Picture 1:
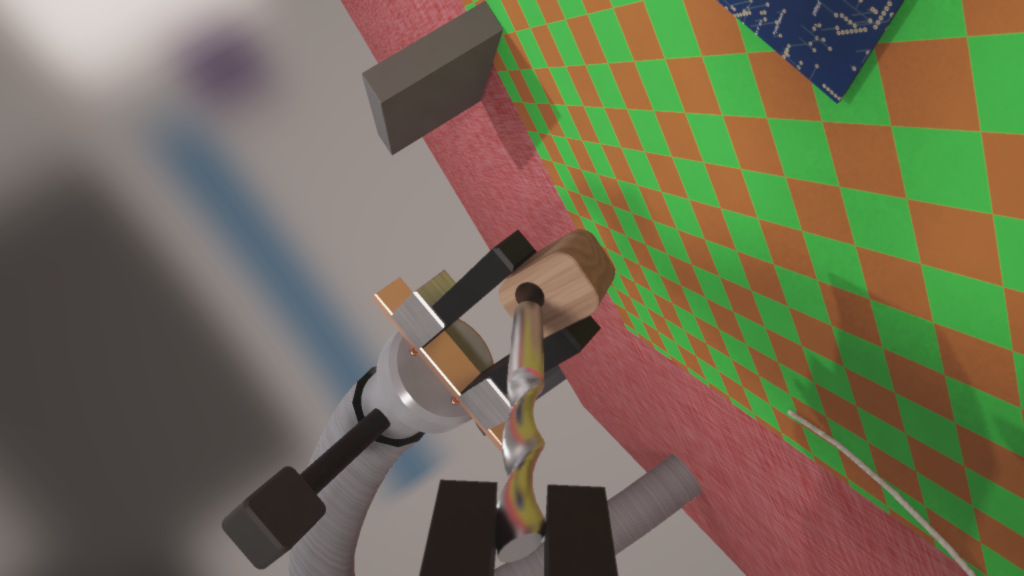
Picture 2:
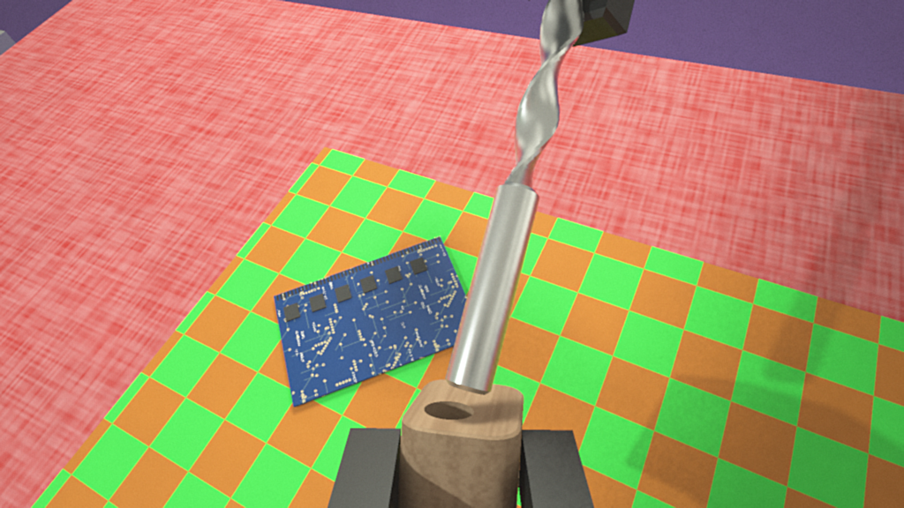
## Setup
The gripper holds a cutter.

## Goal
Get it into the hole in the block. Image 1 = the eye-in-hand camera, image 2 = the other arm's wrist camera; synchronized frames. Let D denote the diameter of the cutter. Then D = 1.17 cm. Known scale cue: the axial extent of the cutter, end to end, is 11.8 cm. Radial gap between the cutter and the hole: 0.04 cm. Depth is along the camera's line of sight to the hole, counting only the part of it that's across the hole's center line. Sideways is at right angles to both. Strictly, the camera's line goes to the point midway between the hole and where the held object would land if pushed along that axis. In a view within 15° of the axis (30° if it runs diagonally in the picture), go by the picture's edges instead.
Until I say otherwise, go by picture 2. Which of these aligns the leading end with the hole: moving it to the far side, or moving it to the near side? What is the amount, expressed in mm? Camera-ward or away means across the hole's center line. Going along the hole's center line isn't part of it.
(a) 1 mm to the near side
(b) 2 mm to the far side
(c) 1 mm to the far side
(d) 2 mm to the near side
b

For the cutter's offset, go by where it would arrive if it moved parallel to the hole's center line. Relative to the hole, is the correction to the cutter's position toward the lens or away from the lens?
Away from the lens

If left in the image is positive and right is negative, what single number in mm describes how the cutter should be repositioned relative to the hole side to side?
+4 mm

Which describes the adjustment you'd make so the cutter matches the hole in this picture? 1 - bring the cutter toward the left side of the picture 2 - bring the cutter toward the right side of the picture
1

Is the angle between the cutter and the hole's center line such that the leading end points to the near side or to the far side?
Near side

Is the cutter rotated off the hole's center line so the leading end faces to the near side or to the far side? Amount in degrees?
Near side, 14°
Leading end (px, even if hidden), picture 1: (528, 313)
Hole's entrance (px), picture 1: (529, 296)
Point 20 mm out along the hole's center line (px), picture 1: (512, 317)
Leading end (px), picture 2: (466, 389)
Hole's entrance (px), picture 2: (449, 410)
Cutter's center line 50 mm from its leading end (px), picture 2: (516, 200)
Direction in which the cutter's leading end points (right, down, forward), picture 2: [-0.26, 0.95, -0.17]
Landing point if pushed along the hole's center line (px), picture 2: (465, 414)
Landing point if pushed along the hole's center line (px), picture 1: (533, 307)
